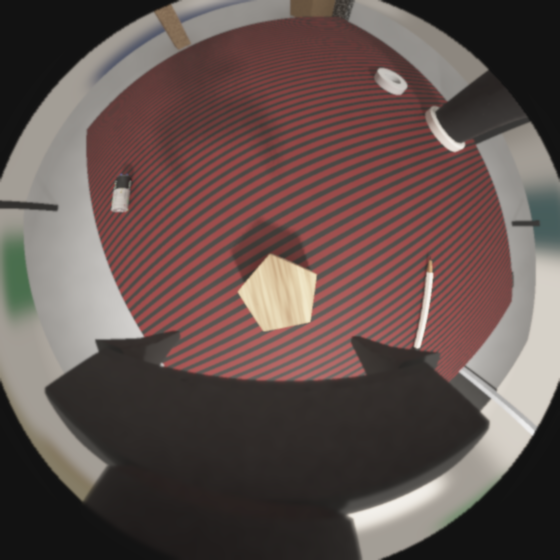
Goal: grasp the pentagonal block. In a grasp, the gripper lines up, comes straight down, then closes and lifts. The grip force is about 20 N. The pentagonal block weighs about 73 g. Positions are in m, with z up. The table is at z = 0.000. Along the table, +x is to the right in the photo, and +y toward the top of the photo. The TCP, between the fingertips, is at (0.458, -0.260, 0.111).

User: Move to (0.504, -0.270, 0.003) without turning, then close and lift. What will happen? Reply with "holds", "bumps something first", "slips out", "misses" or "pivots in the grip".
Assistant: bumps something first
